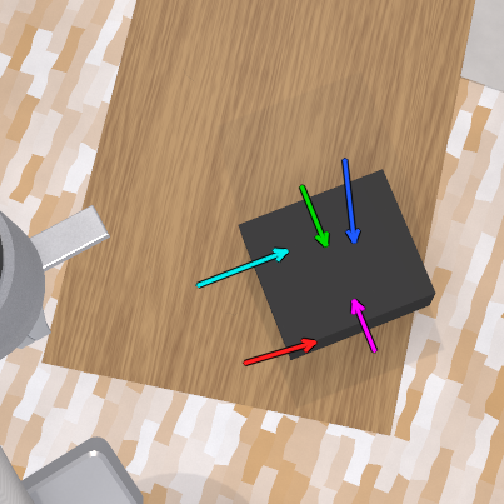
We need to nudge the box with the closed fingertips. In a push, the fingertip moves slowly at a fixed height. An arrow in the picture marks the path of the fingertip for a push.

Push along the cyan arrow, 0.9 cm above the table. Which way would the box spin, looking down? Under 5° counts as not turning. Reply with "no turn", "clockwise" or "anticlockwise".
clockwise
